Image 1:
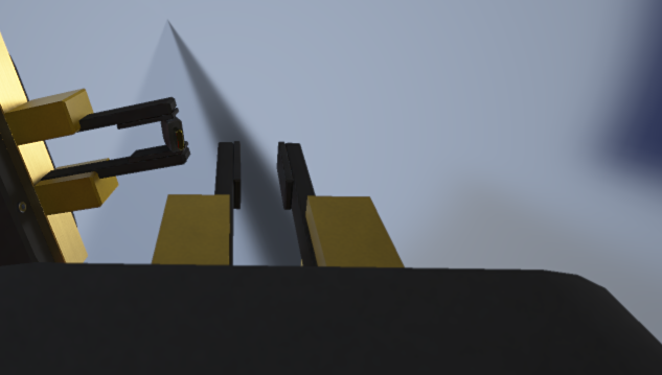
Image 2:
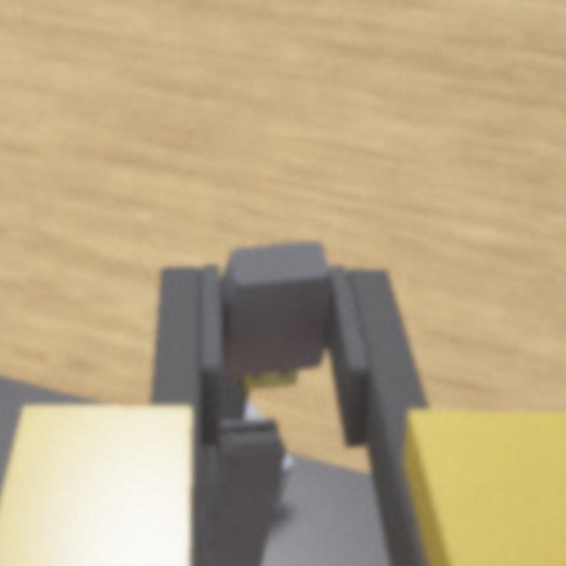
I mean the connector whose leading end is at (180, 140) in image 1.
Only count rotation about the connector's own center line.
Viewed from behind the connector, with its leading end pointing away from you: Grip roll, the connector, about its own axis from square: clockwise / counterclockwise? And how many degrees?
Counterclockwise, 7°
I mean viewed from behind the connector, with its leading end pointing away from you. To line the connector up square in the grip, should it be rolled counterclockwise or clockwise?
Clockwise
